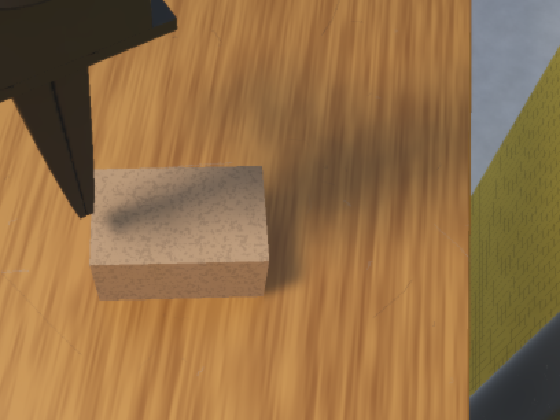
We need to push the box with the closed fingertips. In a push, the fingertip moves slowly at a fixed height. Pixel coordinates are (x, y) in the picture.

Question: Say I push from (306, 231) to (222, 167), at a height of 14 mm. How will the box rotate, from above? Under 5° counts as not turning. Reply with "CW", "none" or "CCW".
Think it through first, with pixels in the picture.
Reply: In the picture, it goes mostly left.
The center of mass is at (179, 234). Projected to the push's height, it's at (180, 239).
The push's line passes above the center of mass.
Pushing left, above the center of mass, turns it counterclockwise.
Answer: CCW
